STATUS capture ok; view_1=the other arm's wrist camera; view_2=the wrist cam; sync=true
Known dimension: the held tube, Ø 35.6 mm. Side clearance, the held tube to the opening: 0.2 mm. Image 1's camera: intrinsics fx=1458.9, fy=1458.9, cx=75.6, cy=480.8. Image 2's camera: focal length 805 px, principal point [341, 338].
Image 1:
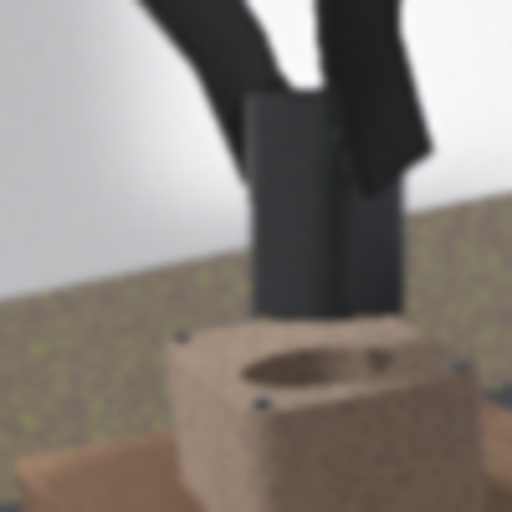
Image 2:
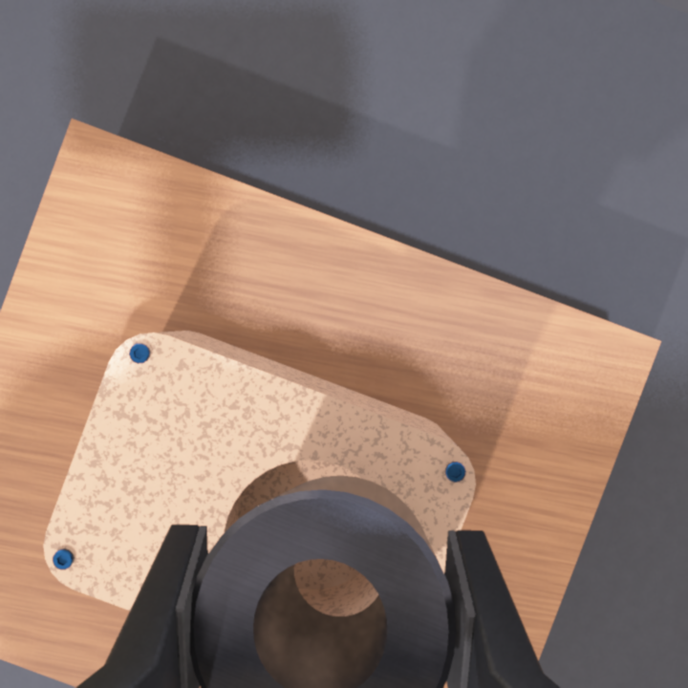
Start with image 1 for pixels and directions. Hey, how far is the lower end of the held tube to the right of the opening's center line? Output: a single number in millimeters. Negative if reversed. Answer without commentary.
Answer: 3.4
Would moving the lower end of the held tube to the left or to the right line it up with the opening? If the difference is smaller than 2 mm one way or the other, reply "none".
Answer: left
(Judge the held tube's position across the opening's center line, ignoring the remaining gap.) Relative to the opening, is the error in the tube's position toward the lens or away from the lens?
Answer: Toward the lens
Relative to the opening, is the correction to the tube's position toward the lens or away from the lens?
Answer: Away from the lens
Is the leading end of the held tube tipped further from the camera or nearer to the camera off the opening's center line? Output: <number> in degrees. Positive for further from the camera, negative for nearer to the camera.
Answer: -7.8
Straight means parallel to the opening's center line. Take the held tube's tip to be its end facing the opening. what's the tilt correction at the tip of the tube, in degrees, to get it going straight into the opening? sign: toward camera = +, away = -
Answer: -7.8°
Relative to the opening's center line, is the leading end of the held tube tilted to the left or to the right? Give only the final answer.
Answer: left
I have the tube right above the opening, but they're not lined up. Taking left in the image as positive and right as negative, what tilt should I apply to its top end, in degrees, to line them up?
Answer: 4.8°
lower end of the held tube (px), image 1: [327, 314]
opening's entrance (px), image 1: [316, 366]
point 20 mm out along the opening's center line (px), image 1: [309, 282]
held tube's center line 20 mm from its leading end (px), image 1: [326, 225]
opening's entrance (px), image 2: [308, 545]
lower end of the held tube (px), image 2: [339, 569]
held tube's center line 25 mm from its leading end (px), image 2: [331, 592]
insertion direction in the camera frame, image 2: [0.00, -0.02, 1.00]
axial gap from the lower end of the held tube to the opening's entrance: 13.3 mm
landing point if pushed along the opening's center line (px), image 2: [339, 549]
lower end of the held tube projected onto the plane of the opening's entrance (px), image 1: [332, 370]
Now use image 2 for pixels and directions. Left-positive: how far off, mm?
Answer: -6.5 mm
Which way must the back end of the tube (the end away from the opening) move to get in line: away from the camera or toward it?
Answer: Away from the camera
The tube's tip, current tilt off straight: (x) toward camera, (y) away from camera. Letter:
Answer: y
